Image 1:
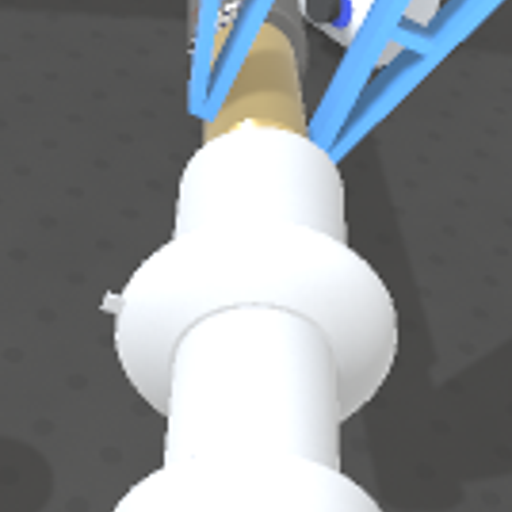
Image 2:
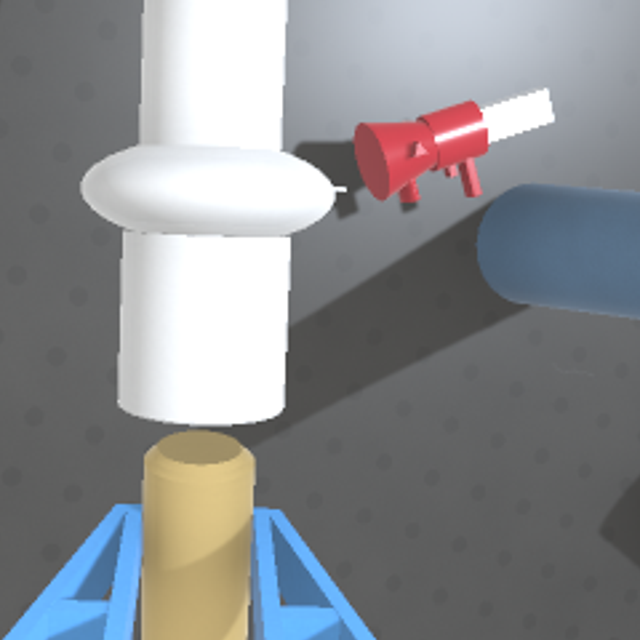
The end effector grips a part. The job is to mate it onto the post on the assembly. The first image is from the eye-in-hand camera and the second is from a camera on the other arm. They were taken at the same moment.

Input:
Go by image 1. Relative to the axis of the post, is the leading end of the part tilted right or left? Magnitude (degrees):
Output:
Right, 4 deg

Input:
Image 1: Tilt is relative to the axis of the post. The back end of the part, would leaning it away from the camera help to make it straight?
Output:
No
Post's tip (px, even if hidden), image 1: (260, 174)
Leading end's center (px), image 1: (261, 194)
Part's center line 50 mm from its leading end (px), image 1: (252, 460)
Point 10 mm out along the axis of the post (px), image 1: (263, 208)
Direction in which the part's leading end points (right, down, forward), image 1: [-0.01, -0.59, 0.80]
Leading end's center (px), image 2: (201, 405)
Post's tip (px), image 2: (199, 446)
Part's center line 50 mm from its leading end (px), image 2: (213, 41)
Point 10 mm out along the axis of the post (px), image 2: (201, 379)
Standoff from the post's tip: 6.2 mm
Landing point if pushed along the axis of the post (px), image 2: (199, 446)
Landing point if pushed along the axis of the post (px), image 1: (260, 174)

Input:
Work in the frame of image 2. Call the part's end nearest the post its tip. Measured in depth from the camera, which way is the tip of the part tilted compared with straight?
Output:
Toward the camera

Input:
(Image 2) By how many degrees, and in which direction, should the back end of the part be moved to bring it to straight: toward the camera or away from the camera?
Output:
8°, toward the camera
